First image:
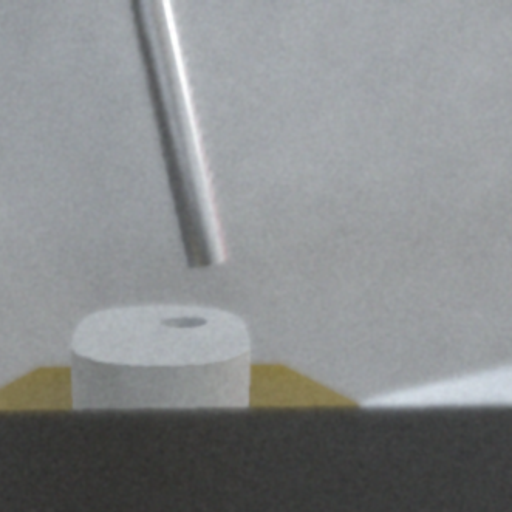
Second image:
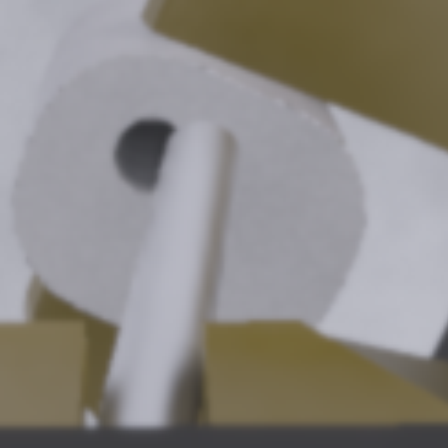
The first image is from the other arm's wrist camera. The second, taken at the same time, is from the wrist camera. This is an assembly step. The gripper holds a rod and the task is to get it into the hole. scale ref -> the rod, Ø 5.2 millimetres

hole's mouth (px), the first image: x=183, y=321
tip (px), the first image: x=209, y=262
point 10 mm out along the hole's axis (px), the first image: x=183, y=237
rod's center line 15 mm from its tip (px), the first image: x=178, y=126
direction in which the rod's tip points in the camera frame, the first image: [0.23, 0.92, 0.32]
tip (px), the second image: x=203, y=157
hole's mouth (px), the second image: x=152, y=156
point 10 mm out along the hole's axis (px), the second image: x=153, y=189
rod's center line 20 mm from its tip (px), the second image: x=174, y=296
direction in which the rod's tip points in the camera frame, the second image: [0.09, -0.52, 0.85]
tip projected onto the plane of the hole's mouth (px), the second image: x=200, y=134
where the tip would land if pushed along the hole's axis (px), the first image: x=208, y=326

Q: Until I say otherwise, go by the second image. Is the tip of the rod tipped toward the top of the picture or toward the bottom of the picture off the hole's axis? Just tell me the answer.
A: up

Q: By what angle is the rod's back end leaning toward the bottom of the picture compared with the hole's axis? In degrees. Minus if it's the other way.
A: 11

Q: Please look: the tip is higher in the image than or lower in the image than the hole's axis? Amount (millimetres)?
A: 2 mm higher

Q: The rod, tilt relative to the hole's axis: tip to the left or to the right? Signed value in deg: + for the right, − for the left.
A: 7

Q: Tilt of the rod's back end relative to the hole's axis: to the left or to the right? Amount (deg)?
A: 7° left

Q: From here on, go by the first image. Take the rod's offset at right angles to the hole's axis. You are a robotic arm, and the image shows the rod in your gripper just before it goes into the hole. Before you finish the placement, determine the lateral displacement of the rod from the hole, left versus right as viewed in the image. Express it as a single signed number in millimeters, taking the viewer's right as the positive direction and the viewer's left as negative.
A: +3 mm

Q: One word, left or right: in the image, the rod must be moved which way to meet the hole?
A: left

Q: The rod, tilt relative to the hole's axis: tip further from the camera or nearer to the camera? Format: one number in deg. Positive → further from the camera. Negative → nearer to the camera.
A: -1
